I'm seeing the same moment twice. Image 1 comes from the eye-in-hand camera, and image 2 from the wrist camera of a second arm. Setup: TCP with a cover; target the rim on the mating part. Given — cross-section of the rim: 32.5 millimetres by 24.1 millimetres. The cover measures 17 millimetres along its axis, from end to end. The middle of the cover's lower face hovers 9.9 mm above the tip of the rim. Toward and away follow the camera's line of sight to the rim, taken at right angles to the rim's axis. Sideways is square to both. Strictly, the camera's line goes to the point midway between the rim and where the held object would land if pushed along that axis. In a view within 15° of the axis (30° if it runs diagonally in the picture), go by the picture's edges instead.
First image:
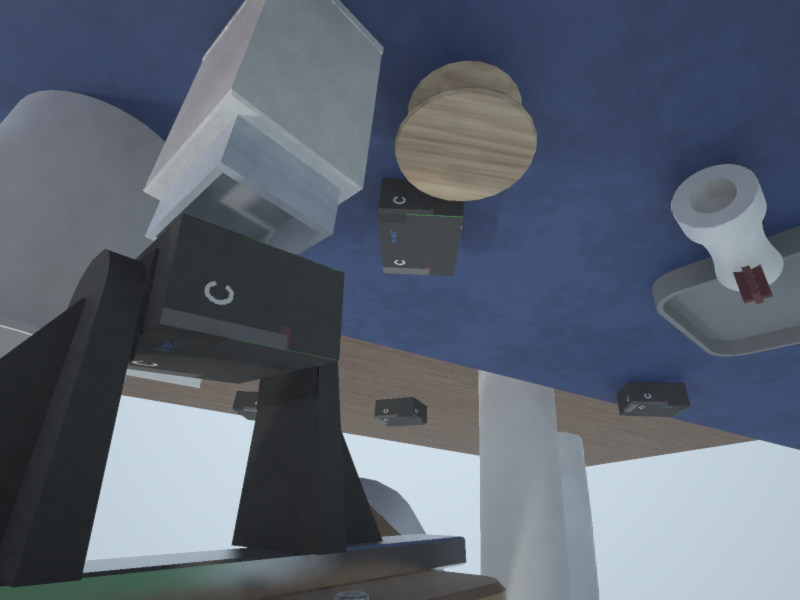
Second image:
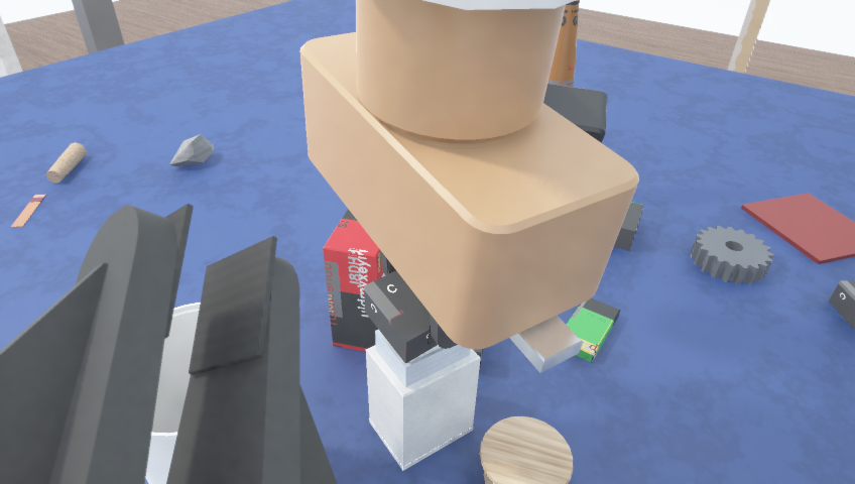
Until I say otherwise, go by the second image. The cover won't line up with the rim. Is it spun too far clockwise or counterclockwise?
It's spun 2° too far counterclockwise.
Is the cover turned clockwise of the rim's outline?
No.
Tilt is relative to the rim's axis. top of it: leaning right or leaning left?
right
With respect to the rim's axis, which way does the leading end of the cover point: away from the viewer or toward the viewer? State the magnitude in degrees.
away, 10°
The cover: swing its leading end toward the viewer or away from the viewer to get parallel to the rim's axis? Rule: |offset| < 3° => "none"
toward
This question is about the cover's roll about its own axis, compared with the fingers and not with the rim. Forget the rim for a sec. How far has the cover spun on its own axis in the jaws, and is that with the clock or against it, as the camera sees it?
4 degrees against the clock
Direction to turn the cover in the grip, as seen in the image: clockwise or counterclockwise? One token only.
clockwise
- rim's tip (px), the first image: (236, 235)
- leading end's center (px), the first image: (223, 276)
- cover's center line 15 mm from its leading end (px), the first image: (211, 352)
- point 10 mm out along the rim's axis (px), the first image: (223, 276)
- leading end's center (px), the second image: (423, 316)
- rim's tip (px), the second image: (423, 333)
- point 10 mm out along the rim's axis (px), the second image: (423, 315)
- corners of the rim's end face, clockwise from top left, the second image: (375, 330), (438, 302), (471, 335), (405, 367)
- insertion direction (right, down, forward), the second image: [-0.02, 0.81, 0.59]
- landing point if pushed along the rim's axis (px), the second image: (423, 333)
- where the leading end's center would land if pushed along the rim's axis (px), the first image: (236, 235)
